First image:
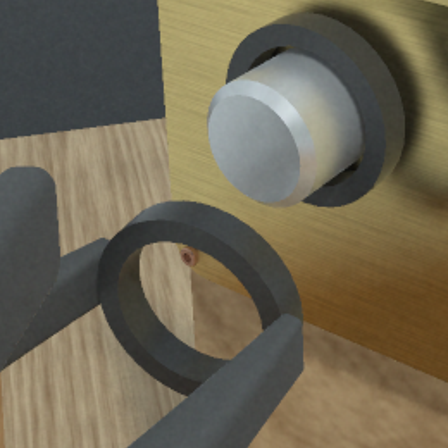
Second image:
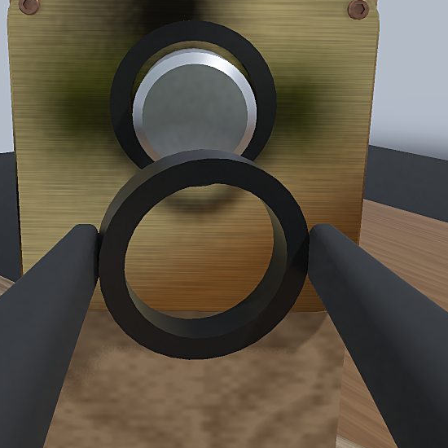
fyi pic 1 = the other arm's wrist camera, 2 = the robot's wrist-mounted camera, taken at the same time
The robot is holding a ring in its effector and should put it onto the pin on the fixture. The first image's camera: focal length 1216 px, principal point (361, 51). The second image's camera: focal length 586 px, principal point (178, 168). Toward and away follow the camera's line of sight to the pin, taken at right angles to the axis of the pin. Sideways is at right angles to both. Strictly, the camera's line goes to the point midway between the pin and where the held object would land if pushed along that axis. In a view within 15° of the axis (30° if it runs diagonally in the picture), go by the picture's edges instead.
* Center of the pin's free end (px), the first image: (253, 149)
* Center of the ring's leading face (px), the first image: (208, 292)
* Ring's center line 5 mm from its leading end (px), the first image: (194, 308)
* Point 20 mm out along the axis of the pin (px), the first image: (176, 199)
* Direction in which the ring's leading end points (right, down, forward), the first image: [0.39, -0.39, 0.83]
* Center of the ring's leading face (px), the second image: (198, 248)
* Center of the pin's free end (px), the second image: (194, 117)
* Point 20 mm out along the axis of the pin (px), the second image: (198, 137)
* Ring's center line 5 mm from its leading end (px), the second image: (205, 259)
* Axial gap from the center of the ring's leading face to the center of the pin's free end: 14.3 mm
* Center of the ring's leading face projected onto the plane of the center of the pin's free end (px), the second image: (196, 221)
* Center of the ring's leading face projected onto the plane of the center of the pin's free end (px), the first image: (260, 253)
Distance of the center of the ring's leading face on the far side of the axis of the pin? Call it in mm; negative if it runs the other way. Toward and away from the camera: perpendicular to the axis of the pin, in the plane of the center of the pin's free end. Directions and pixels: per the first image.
14.2
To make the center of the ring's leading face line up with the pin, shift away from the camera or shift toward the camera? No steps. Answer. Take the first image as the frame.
Toward
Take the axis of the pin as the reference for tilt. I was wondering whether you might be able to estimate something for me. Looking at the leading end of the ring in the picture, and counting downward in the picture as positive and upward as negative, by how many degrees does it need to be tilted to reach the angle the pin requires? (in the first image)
+8°
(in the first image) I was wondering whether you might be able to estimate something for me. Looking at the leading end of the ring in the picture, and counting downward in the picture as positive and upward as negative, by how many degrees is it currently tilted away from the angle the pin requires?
-8°
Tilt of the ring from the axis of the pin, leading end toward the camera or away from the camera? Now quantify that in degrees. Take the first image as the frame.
Away, 7 deg
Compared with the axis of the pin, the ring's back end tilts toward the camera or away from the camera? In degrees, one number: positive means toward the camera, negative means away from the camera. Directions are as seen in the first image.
7
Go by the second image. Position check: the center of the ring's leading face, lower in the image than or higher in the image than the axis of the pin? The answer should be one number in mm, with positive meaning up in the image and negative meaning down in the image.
-21.2
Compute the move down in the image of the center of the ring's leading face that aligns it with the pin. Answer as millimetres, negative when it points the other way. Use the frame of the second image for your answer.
-21.2
